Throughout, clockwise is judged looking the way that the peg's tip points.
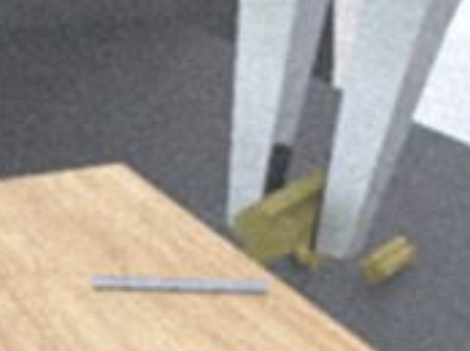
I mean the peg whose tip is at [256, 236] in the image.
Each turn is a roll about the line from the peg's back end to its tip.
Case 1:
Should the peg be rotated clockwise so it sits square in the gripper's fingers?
yes

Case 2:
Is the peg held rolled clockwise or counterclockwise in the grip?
counterclockwise
